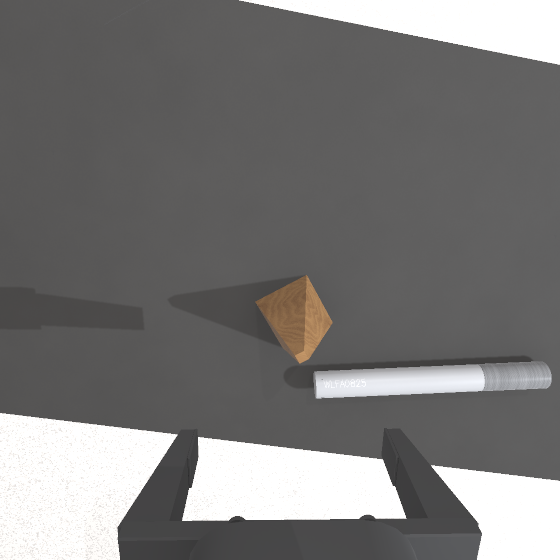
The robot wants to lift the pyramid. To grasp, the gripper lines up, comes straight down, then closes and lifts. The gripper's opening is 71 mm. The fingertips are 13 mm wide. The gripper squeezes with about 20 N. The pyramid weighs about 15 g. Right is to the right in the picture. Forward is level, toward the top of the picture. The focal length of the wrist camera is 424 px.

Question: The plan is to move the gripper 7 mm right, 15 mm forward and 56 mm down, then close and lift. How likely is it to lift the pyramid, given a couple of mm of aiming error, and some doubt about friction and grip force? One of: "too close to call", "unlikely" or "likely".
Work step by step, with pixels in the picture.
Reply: Open fingertips: (228, 342) and (369, 342)
Their height above the table: 41 mm
Way in: clear.
The fingers overlap it by 16 mm from their tips.
Width at the pads: 17 mm
Once gripped, the pads press on it about 20° from head-on.
Weight: about 15 g
Center of mass: (296, 323), 0 mm horizontally from the middle of where it's gripped
The pads can hold that.
Answer: likely

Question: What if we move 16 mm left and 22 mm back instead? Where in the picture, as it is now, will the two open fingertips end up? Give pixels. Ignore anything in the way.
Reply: (161, 489) and (339, 488)

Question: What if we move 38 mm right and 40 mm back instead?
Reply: (296, 523) and (465, 521)

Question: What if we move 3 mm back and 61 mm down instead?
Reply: (216, 369) and (352, 369)
